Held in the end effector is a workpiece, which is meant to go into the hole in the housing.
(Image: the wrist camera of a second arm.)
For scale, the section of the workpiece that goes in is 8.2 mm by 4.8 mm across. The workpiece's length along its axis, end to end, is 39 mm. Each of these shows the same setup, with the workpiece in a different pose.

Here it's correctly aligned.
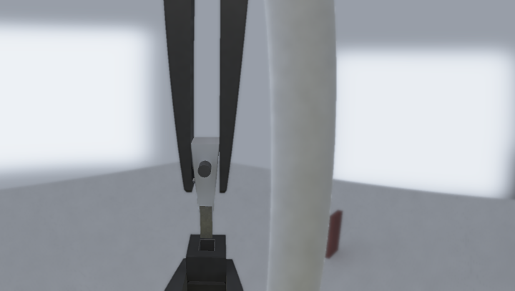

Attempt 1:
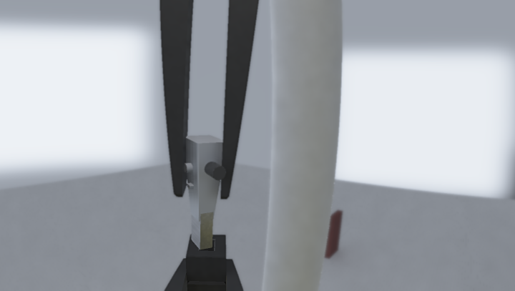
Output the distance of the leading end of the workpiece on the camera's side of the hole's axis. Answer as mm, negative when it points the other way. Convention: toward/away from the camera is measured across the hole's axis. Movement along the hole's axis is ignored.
14.0
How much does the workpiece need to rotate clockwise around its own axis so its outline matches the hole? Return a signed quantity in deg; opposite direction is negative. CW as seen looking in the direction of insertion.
27
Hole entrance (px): [207, 244]
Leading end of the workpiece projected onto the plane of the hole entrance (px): [201, 262]
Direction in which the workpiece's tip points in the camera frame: [-0.04, 0.99, 0.11]
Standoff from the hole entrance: 8.4 mm

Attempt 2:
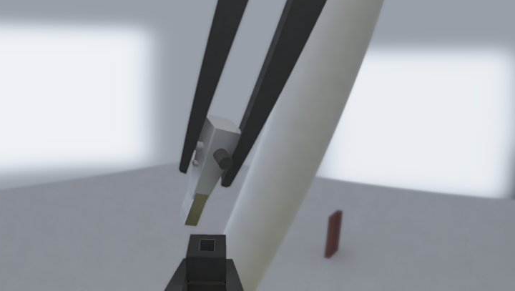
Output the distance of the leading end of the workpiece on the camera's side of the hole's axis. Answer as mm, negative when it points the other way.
8.7
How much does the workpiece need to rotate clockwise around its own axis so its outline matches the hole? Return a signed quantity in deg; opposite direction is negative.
20
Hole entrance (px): [207, 244]
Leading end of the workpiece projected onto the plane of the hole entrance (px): [189, 255]
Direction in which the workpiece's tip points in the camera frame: [-0.34, 0.91, 0.24]
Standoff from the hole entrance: 16.1 mm

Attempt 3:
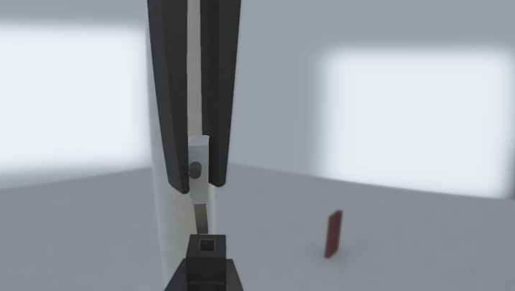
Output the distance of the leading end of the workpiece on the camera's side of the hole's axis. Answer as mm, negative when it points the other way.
-4.6
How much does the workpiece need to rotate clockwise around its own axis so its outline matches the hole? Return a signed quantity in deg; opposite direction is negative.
1
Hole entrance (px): [207, 244]
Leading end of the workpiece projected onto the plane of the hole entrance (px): [203, 239]
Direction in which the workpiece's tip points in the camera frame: [0.06, 0.97, 0.22]
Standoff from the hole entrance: 5.1 mm

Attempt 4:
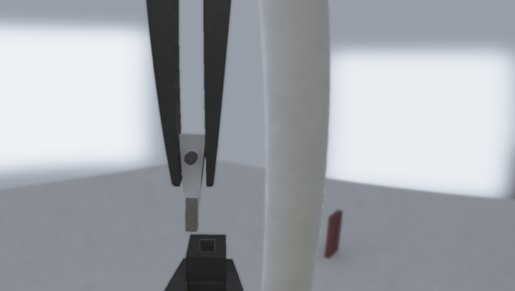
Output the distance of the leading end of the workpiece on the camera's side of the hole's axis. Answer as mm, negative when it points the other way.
-1.8
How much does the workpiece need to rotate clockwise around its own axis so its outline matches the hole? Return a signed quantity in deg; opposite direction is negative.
0
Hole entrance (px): [207, 244]
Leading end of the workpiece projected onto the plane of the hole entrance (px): [192, 242]
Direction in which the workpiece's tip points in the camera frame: [-0.03, 1.00, -0.01]
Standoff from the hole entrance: 6.7 mm

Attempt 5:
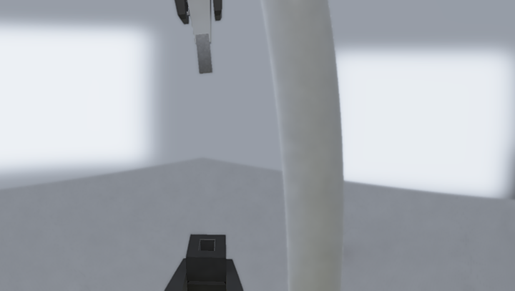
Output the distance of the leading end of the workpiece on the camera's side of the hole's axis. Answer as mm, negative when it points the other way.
-1.5
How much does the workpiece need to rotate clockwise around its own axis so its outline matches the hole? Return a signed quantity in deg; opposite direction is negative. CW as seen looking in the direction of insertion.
0
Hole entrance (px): [207, 244]
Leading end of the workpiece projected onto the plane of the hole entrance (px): [207, 242]
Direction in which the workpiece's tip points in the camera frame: [0.10, 0.99, 0.12]
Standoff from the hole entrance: 69.2 mm

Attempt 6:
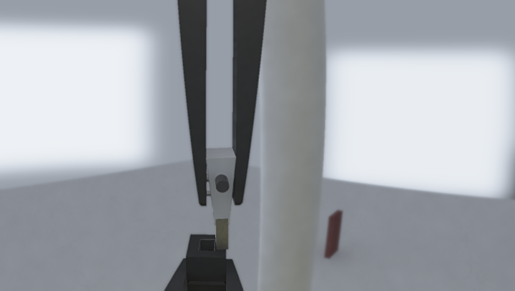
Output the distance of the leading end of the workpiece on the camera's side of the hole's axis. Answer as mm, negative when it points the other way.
2.7
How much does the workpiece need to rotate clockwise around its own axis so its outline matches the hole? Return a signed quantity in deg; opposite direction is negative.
4
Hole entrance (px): [207, 244]
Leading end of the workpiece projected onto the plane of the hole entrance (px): [221, 247]
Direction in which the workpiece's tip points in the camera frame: [0.02, 0.99, 0.17]
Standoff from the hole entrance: 1.5 mm

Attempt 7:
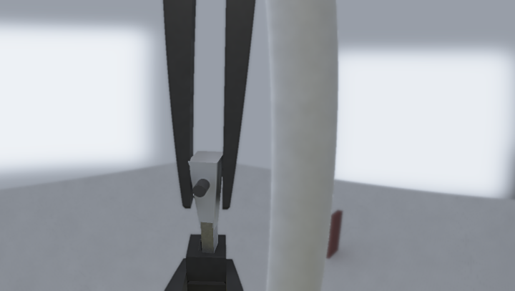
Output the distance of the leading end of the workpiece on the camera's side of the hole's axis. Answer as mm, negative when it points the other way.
3.5
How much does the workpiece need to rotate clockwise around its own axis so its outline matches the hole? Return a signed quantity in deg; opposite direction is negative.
-11
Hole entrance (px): [207, 244]
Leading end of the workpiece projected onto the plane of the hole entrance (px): [210, 248]
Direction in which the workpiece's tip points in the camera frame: [0.02, 0.98, 0.18]
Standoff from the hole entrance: 0.4 mm
